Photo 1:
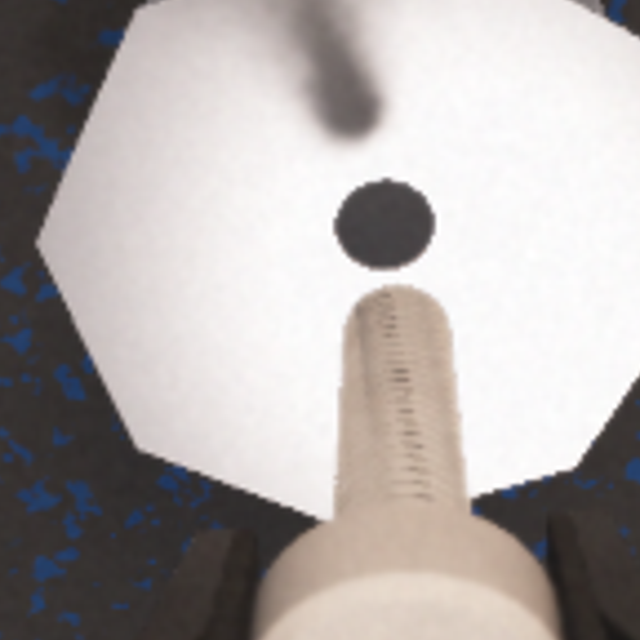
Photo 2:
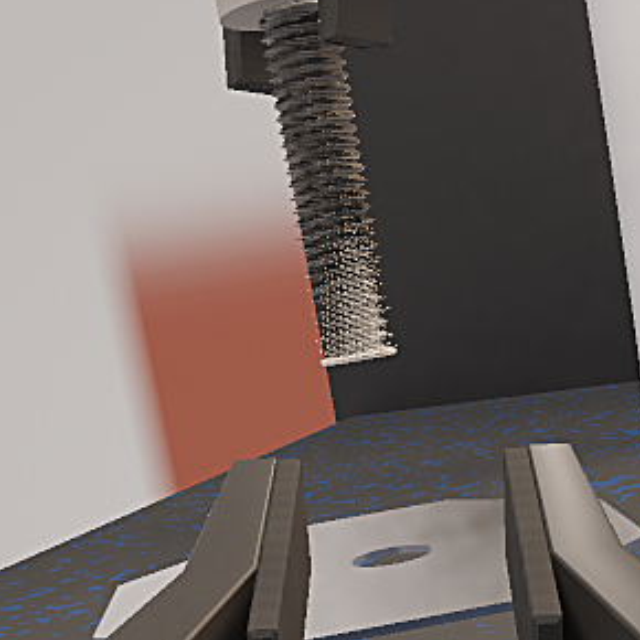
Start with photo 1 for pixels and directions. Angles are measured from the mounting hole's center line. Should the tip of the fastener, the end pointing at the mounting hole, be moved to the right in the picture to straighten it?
No

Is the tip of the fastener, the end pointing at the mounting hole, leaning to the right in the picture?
Yes

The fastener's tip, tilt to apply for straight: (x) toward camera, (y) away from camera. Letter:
x

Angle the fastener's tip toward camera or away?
toward

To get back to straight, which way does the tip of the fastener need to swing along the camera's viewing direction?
Toward the camera
